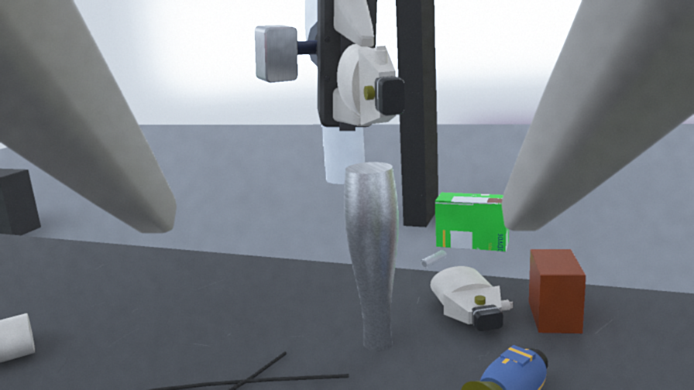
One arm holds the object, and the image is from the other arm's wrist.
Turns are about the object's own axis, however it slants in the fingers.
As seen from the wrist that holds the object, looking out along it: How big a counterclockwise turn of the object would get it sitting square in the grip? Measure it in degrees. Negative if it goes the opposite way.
3
